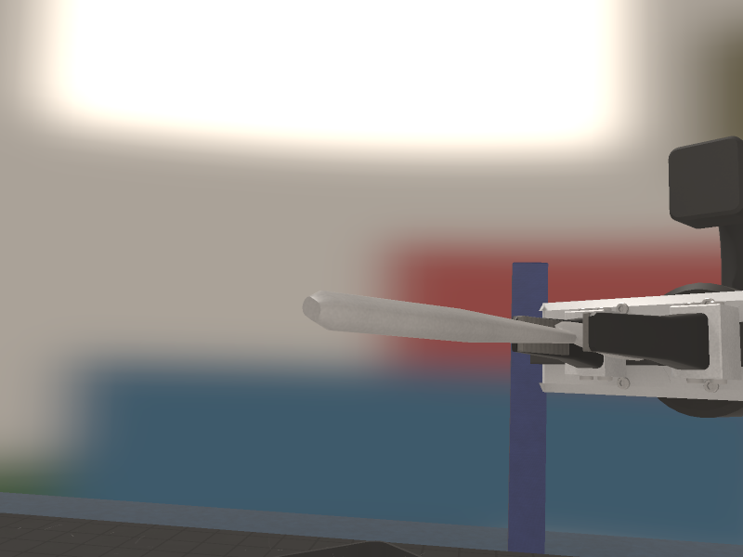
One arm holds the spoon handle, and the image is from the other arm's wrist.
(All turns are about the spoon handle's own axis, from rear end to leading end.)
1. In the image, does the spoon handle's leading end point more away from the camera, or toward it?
toward

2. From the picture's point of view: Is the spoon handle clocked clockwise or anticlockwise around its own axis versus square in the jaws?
clockwise

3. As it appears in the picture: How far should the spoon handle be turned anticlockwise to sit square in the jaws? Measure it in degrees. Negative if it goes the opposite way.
26
